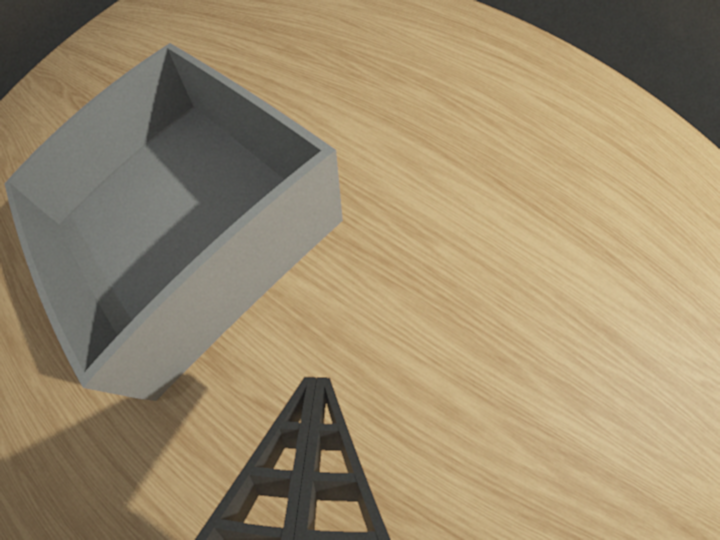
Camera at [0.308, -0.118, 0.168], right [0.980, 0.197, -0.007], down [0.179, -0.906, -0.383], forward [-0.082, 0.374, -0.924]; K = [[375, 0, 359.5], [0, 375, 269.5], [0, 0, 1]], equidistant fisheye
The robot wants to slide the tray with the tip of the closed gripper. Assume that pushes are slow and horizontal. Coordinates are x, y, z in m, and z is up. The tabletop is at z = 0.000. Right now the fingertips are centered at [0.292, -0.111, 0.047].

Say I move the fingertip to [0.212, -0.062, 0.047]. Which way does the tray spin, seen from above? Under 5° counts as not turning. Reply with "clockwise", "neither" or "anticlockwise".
neither
